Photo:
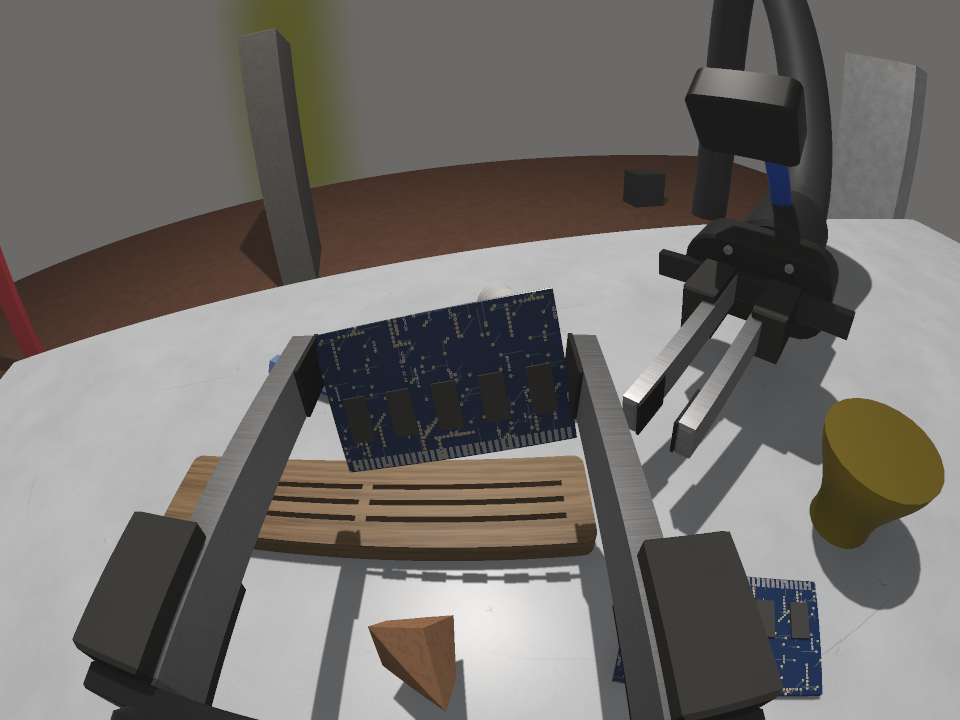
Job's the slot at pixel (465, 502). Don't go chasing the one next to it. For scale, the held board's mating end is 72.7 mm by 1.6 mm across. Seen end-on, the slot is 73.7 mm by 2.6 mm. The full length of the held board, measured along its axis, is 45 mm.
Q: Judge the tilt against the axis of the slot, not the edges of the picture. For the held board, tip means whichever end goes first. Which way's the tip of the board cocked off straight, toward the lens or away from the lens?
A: Toward
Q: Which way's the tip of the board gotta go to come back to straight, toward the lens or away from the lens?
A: Away
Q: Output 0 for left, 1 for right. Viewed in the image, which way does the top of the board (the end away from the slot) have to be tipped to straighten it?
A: 1
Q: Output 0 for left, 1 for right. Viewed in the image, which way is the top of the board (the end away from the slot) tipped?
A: 0
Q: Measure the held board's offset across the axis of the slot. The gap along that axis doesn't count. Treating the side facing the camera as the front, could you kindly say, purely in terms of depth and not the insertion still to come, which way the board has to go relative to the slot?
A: Toward the back
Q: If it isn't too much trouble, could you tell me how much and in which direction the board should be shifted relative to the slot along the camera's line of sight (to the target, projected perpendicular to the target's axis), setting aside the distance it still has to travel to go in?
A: 8.9 mm away from the camera
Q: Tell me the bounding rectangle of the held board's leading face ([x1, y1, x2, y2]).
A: [354, 437, 572, 472]
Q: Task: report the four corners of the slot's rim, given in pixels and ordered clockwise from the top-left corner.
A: (371, 499), (562, 495), (563, 501), (370, 504)
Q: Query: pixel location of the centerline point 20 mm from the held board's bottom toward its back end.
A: (444, 395)
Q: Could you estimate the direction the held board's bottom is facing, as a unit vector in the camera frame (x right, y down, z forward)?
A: [0.19, 0.96, 0.19]
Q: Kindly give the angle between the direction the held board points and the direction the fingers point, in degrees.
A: 113.0
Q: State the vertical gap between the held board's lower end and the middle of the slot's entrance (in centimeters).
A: 3.41
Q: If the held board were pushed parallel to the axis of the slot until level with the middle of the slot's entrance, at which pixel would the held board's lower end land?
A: (467, 521)
